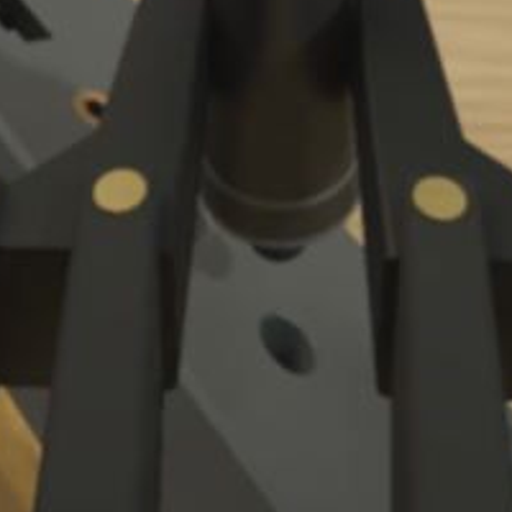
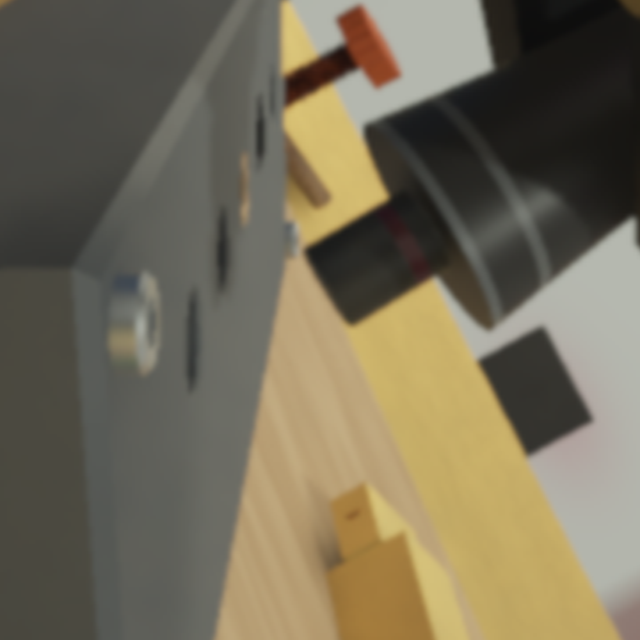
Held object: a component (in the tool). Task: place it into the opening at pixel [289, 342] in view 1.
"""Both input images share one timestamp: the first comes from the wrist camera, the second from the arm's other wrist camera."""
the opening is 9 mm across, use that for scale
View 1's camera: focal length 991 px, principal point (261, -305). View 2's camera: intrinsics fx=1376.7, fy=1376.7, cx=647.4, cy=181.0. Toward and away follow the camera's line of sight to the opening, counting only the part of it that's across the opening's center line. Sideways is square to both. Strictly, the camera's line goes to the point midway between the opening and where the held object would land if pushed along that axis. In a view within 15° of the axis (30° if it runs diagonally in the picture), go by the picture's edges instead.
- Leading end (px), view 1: (278, 237)
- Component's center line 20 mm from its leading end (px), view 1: (279, 123)
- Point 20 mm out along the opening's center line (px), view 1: (364, 231)
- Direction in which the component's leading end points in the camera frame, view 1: [0.00, 0.94, 0.33]
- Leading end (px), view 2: (326, 289)
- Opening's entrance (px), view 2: (194, 343)
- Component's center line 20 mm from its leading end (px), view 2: (510, 178)
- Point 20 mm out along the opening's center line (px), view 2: (437, 337)
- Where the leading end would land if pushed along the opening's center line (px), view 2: (206, 291)
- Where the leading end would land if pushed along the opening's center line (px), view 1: (241, 293)
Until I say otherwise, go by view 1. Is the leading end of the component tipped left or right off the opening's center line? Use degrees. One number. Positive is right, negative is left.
+22
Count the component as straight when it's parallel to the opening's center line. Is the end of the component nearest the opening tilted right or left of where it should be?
right
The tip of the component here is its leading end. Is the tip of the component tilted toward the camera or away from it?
away
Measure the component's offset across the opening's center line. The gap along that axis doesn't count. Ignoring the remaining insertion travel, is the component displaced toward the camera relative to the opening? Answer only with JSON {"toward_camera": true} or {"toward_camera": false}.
{"toward_camera": false}
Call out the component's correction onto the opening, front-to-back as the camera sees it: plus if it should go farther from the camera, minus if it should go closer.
-0.8 mm
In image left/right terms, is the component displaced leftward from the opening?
Yes
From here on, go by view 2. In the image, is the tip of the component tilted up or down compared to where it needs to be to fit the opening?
down
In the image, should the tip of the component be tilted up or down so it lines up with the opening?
up
